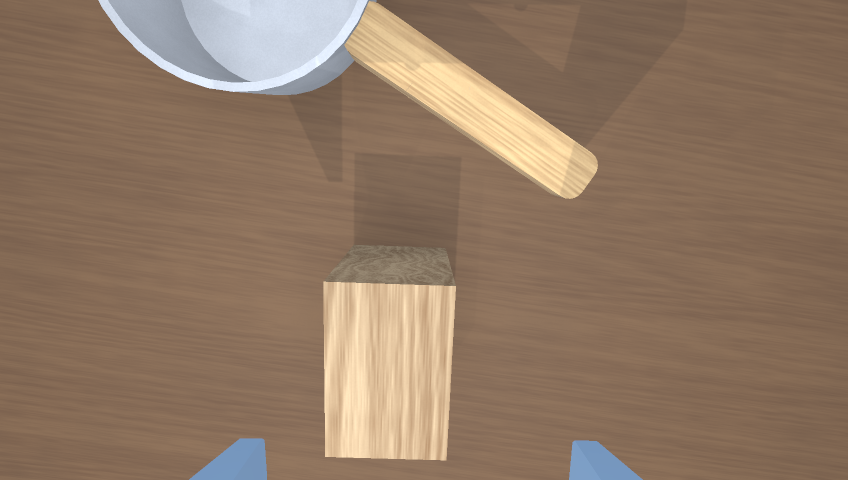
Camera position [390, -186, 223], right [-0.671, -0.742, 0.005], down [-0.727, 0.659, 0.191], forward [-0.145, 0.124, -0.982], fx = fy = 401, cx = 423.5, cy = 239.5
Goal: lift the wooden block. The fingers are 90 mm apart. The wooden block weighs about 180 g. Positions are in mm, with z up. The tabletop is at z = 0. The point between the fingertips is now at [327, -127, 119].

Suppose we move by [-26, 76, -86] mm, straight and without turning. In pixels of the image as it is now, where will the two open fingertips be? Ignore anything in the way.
[263, 457] and [431, 459]

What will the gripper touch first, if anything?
Nothing

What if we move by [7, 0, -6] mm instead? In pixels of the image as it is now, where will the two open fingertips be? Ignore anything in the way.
[257, 430] and [550, 432]

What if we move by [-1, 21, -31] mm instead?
[260, 434] and [499, 435]

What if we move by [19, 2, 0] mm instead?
[212, 418] and [524, 420]

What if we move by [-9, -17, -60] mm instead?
[360, 350] and [564, 351]

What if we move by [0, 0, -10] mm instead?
[278, 435] and [559, 437]
